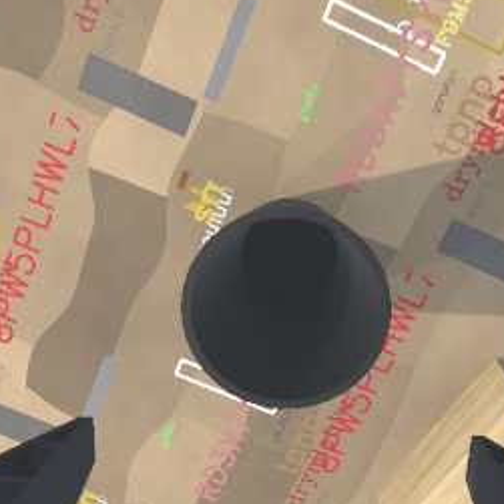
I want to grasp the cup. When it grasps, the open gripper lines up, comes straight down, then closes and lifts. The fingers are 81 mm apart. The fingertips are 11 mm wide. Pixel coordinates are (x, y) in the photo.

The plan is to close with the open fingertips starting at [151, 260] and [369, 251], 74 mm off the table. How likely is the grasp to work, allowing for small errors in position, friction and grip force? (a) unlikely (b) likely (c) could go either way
a
